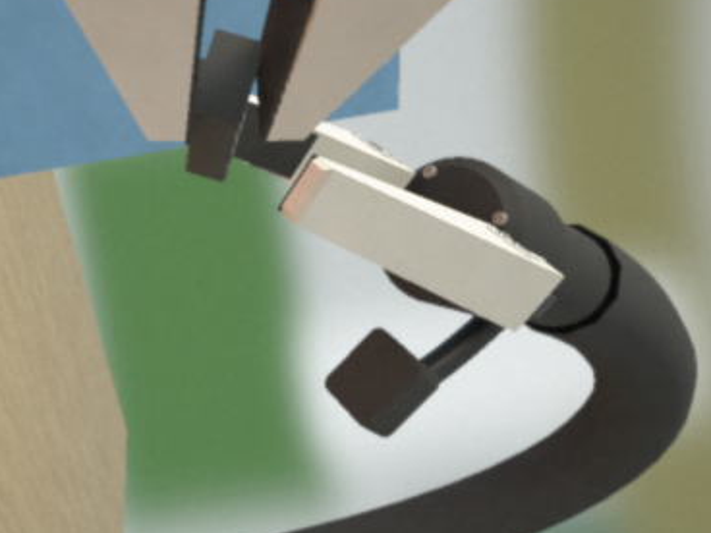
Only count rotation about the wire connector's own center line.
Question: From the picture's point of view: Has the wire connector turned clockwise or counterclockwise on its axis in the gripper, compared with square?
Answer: Clockwise
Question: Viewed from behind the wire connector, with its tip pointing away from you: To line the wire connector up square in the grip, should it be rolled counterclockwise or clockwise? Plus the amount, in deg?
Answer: Counterclockwise, 18 deg
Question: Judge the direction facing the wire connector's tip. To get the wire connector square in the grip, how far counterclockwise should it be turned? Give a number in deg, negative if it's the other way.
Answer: -18
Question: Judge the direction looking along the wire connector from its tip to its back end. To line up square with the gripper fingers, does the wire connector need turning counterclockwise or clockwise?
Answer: Clockwise
